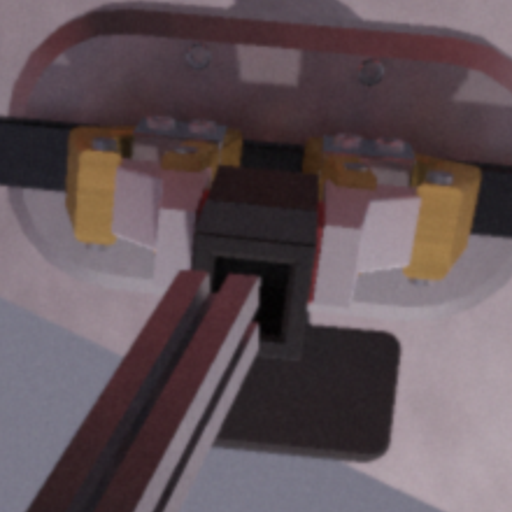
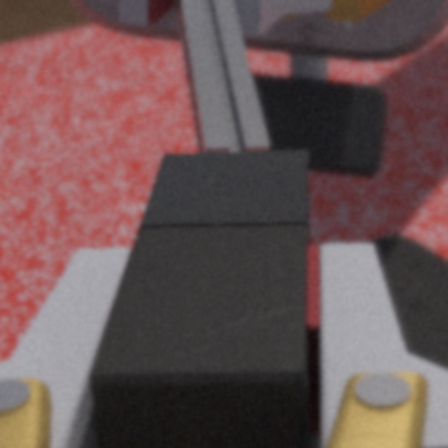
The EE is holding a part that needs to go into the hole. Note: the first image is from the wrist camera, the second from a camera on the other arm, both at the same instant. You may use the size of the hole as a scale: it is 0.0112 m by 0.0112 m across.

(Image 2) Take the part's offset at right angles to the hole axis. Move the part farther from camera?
No
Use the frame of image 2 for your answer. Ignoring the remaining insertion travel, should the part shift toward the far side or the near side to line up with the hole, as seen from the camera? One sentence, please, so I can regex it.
It should shift toward the near side.
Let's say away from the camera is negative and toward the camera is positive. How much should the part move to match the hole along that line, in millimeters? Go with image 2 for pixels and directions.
+8 mm
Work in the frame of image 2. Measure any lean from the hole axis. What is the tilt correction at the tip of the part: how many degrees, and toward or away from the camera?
9° toward the camera
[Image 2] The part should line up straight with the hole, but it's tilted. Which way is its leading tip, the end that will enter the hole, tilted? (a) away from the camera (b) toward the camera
a
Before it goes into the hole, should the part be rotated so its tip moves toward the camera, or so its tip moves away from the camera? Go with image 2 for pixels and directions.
It should be rotated so its tip moves toward the camera.
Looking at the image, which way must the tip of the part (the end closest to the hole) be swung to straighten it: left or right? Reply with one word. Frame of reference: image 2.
left
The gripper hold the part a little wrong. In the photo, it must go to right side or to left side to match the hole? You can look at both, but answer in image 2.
Right side
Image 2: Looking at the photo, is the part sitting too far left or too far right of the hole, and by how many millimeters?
Too far left, 1 mm
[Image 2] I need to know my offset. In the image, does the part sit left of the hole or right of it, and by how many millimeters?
Left of it, 1 mm
